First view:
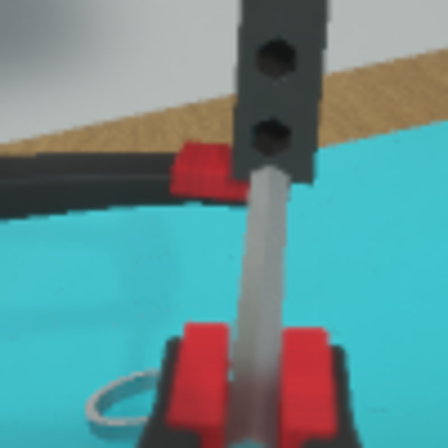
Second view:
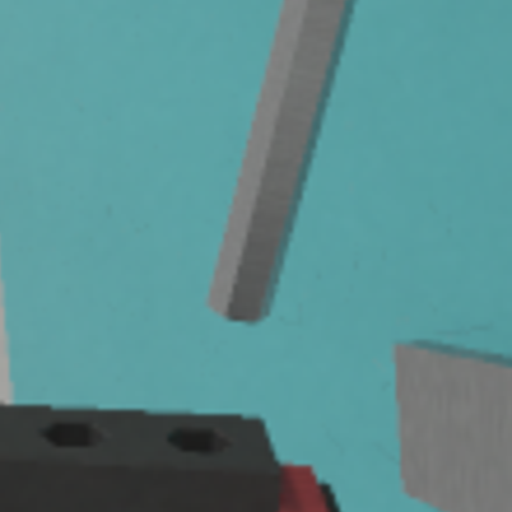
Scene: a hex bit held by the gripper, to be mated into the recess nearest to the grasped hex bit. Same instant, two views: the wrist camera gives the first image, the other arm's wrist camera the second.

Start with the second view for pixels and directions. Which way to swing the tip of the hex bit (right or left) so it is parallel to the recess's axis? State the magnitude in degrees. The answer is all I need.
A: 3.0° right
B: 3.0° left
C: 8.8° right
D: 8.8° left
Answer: C
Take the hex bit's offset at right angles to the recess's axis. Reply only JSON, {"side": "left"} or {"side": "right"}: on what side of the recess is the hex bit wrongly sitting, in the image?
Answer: {"side": "right"}
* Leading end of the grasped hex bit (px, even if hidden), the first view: [269, 182]
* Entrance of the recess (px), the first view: [271, 138]
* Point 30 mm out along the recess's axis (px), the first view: [269, 195]
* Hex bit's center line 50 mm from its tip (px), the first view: [256, 362]
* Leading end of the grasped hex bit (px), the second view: [236, 313]
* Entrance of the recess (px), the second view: [199, 439]
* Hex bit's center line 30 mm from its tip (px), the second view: [307, 47]
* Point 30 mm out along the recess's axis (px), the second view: [221, 189]
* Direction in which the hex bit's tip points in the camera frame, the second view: [-0.19, 0.92, 0.35]
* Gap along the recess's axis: 1.58 cm
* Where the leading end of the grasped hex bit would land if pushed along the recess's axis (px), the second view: [224, 440]
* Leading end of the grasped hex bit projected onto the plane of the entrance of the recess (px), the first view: [270, 153]
